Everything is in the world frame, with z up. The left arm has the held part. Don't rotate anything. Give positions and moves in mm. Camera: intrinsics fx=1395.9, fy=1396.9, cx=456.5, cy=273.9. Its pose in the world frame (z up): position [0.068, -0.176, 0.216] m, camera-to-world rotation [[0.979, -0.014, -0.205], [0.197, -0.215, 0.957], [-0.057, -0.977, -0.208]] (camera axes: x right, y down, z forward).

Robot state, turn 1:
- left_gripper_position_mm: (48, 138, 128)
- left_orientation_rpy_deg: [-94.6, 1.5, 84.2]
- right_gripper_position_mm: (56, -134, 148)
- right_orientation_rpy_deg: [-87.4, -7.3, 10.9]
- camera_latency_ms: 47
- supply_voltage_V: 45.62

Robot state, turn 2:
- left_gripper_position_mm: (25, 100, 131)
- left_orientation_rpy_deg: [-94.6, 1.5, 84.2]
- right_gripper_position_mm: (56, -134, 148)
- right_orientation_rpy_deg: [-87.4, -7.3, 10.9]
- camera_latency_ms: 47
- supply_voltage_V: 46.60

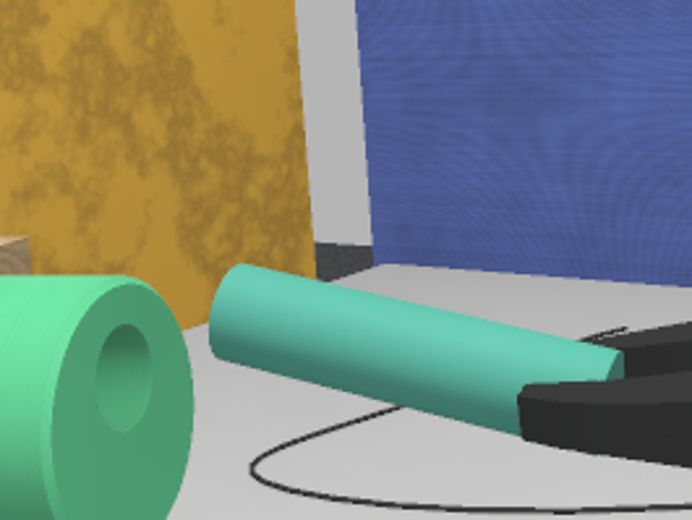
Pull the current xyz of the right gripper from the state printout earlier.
(56, -134, 148)
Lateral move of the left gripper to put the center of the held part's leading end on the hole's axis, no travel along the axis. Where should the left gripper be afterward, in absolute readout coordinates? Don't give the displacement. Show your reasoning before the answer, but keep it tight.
Now at (25, 100, 131)
Move by (-1, -13, -12)
x: 25 - 1 = 24
y: 100 - 13 = 87
z: 131 - 12 = 119
Answer: (24, 87, 119)
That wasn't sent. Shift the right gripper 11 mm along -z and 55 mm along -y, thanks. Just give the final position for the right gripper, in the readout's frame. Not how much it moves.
(56, -189, 137)
